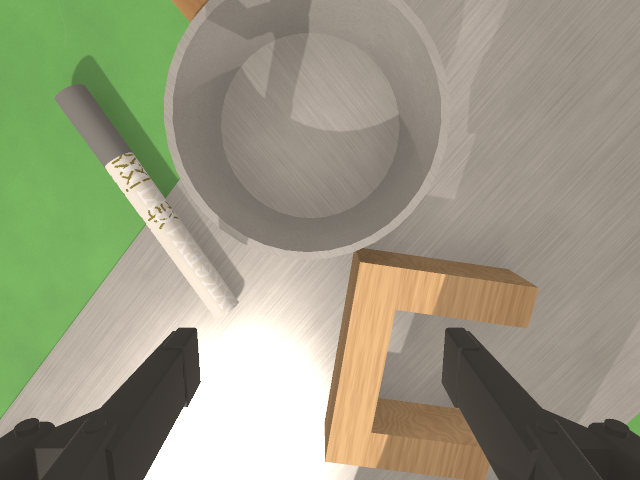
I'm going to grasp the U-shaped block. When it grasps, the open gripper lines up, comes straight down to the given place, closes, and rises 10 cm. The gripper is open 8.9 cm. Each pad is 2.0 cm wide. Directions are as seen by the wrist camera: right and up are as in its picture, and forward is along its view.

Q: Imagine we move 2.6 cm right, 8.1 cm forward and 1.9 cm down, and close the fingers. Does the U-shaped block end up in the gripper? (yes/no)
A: yes

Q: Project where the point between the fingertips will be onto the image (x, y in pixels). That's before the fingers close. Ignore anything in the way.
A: [366, 346]
